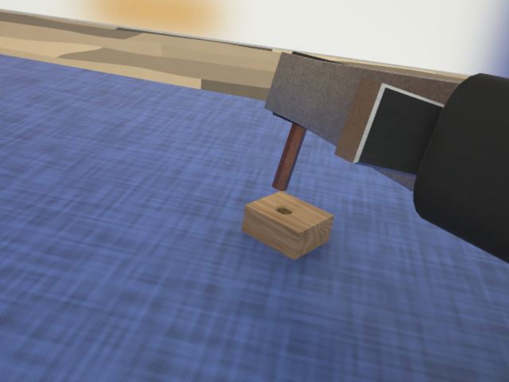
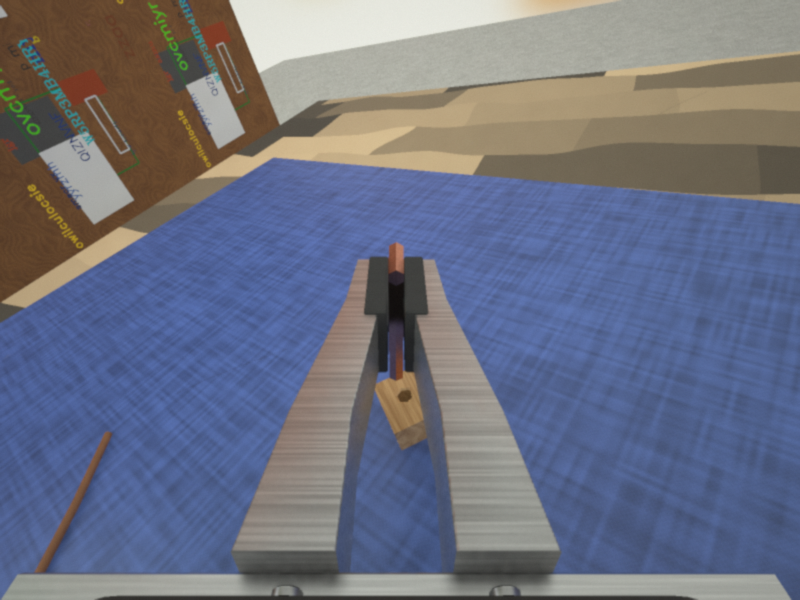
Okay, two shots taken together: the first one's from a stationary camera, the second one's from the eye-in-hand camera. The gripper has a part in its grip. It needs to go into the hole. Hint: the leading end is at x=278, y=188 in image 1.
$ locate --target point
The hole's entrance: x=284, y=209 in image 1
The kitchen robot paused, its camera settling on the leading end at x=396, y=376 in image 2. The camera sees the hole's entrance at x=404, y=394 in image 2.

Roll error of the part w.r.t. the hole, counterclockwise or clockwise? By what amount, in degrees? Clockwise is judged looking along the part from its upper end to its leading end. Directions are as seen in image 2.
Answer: 20° clockwise
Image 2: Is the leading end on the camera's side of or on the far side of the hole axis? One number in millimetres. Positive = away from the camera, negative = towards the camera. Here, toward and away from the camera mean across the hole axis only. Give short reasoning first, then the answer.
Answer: Image 2: leading end at x=396, y=376, hole at x=404, y=394
Image 1: leading end at x=278, y=188, hole at x=284, y=209
Let g be the gap along the axis, d the offset away from image 2's camera, and s the offset to the right in image 2
s ≈ -0.4 mm
In image 2 it looks 8.1 mm out along the axis: 0.64 g + 0.77 d = 8.1
In image 1 it looks 7.8 mm out along the axis: 0.9 g + 0.27 d + 0.35 s = 7.8
Solving: g = 7.5 mm, d = 4.2 mm
Answer: 4.2
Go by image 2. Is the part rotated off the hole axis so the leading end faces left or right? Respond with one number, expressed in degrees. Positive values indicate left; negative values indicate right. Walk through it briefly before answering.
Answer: Leading end at x=396, y=376
50 mm back along its center line: x=396, y=270
If it were straight, that would be at x=360, y=281
The difference has a component of 37.5 px right
At about 2.95 px/mm, that's 37.5 / 2.95 = 12.7 mm
Its upper end leans asin(12.7 / 50) = 15° that way, so its leading end points left
Answer: 15
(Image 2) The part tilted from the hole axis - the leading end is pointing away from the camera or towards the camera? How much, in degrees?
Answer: 1° towards
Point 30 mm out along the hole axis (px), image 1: x=297, y=138
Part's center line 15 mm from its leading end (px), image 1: x=290, y=153
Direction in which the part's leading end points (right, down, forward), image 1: [-0.30, 0.93, 0.23]
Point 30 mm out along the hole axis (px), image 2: x=385, y=344
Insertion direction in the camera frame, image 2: [0.24, 0.75, 0.61]
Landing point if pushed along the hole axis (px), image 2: x=400, y=387
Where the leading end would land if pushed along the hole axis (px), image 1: x=275, y=205
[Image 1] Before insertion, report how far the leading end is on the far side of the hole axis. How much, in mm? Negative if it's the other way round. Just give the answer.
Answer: 2.4
